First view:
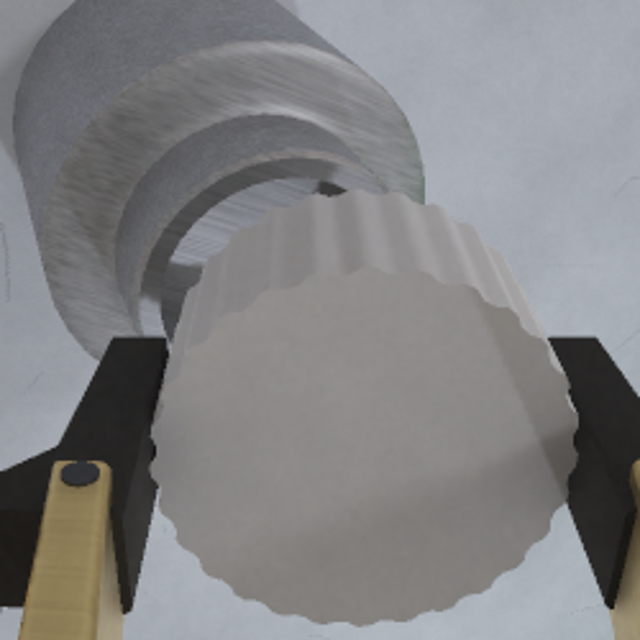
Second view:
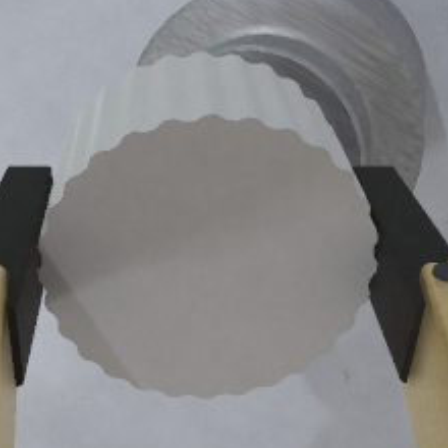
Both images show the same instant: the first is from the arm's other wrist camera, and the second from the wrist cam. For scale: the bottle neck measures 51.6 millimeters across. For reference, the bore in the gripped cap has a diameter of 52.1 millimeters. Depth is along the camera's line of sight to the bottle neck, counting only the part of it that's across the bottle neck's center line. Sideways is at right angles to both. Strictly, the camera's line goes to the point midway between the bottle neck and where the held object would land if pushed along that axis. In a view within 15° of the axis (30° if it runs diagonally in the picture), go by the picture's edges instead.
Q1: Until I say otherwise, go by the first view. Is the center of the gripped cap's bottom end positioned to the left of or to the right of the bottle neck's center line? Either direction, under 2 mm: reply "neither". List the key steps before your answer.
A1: Leading end at (355, 362), bottle neck at (278, 288)
Gap along the axis ≈ 23.5 mm
Pushed straight on, it lands at (304, 287)
Its miss has a component of 22.1 px to the right
Scale that way ≈ 5.73 px/mm
Offset = 22.1 / 5.73 = 3.9 mm
Final answer: Right

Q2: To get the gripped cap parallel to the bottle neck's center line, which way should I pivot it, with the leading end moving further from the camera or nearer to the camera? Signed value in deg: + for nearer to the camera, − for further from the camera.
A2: 17

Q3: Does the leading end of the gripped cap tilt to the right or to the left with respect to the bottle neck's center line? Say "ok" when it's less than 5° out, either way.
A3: Right

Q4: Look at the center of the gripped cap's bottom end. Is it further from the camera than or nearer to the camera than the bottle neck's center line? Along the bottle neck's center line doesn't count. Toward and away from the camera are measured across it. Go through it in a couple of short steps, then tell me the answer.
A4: The first view: leading end at (355, 362), bottle neck at (278, 288)
The second view: leading end at (200, 189), bottle neck at (250, 159)
Let g be the gap along the axis, d the offset away from the first view's camera, and s the offset to the right in the first view
s ≈ 3.9 mm
In the first view it looks 16.2 mm out along the axis: 0.6 g + 0.8 d - 0.02 s = 16.2
In the second view it looks 10.6 mm out along the axis: 0.37 g - 0.44 d + 0.82 s = 10.6
Solving: g = 23.4 mm, d = 2.8 mm
Final answer: Further
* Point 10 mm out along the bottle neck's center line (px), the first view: (298, 319)
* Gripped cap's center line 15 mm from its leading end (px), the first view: (360, 411)
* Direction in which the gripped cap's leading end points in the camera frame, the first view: [0.03, -0.39, 0.92]
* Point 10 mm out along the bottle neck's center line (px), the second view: (239, 173)
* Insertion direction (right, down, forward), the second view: [0.37, -0.24, 0.90]
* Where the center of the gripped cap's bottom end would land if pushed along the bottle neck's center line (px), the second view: (230, 155)
